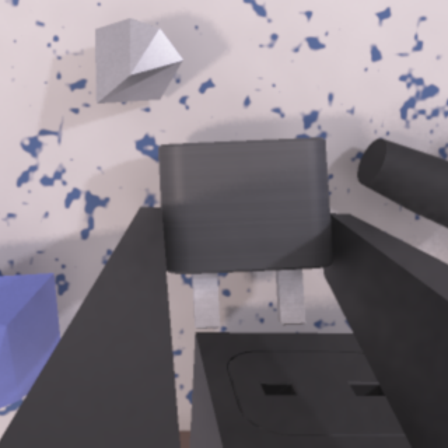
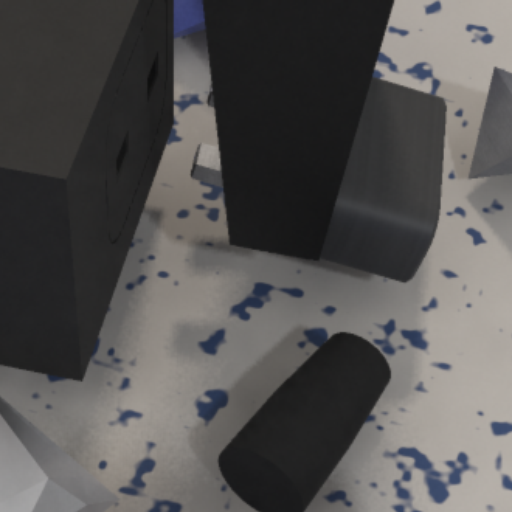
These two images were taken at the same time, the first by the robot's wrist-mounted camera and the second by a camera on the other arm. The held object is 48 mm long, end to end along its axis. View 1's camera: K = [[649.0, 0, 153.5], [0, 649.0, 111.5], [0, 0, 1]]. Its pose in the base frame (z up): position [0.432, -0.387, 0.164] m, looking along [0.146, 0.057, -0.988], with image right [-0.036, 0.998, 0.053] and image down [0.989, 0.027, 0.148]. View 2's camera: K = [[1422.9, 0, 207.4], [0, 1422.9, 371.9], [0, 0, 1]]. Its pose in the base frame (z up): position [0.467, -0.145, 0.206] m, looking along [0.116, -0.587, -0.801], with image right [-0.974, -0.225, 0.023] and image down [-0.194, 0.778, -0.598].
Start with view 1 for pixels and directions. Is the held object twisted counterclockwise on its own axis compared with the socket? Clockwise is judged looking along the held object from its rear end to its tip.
no
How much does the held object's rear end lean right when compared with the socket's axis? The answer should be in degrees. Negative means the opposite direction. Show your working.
Tip at [249, 325]
30 mm back along its center line: [243, 208]
If it were straight, that would be at [256, 213]
The difference has a component of 14.7 px left
At about 3.92 px/mm, that's 14.7 / 3.92 = 3.8 mm
Its rear end leans asin(3.8 / 30) = 7° that way, so its tip points right
Answer: -7
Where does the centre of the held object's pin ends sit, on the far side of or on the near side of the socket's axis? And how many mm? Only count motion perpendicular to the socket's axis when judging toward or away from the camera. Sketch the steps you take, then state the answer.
View 1: tip at [249, 325], socket at [323, 388]
View 2: tip at [202, 123], socket at [138, 115]
Let g be the gap along the axis, d the offset away from view 1's camera, and s the offset to the right in view 1
s ≈ -19.2 mm
In view 1 it looks 11.8 mm out along the axis: 0.87 g + 0.5 d + 0.03 s = 11.8
In view 2 it looks -0.8 mm across the axis (down is positive): 0.88 d + 0.47 s = -0.8
Solving: g = 8.9 mm, d = 9.3 mm
Answer: far side, 9.3 mm
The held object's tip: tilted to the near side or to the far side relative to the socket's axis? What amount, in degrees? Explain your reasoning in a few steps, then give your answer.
If it were straight, the held object would be seen about 64° from end-on
It's seen about 76° from end-on
Its rear end leans 76 - 64 = 12° to the far side, so its tip points to the near side
Answer: near side, 12°
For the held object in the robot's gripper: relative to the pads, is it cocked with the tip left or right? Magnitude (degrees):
right, 4°
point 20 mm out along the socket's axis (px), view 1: [330, 310]
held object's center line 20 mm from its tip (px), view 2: [297, 151]
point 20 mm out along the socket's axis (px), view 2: [242, 134]
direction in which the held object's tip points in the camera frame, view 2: [-0.96, -0.27, -0.10]
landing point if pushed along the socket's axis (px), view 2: [159, 115]
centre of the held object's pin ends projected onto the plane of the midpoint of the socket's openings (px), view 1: [247, 357]
